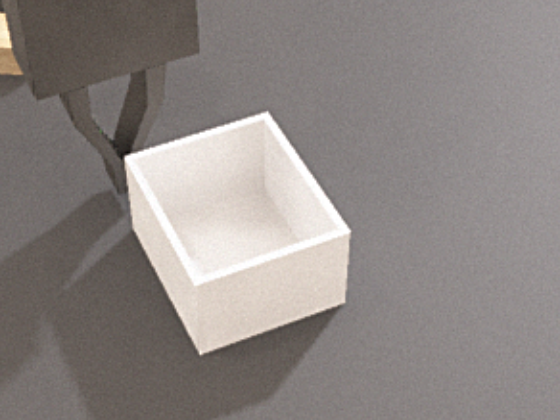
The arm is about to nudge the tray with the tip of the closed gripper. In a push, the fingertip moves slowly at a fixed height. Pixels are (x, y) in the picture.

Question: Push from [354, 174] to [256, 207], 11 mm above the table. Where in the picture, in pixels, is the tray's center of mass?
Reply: [235, 236]

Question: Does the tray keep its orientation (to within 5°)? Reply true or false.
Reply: false
